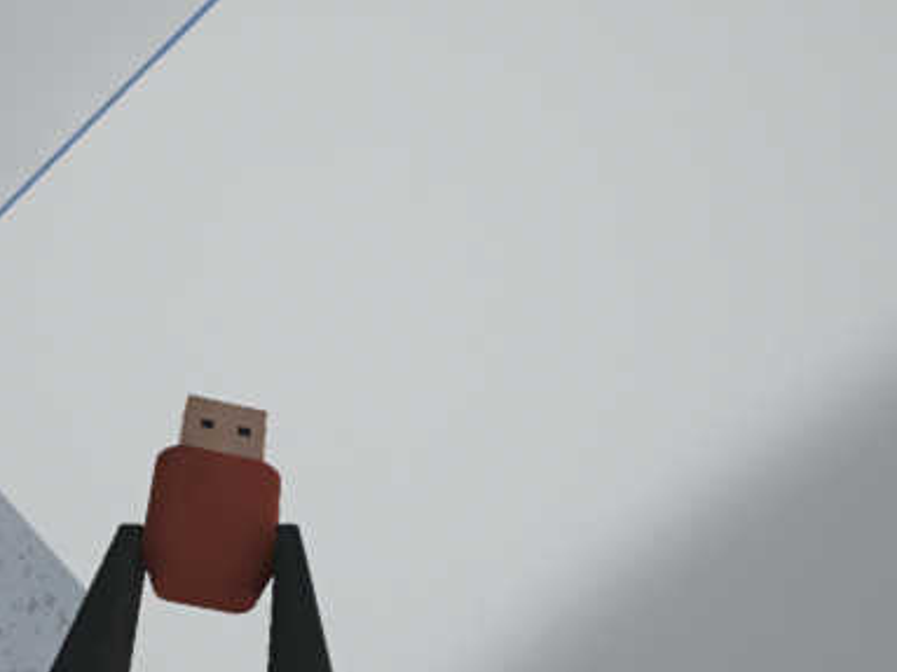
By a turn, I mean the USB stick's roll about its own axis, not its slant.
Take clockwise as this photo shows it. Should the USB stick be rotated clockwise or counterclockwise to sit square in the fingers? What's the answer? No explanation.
counterclockwise

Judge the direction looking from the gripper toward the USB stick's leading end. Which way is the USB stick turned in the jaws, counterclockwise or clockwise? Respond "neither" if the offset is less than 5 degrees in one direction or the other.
clockwise

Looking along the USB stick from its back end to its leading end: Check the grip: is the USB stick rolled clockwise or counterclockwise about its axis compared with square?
clockwise

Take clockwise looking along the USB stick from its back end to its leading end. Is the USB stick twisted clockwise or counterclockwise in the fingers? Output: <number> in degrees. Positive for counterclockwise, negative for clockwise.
-16
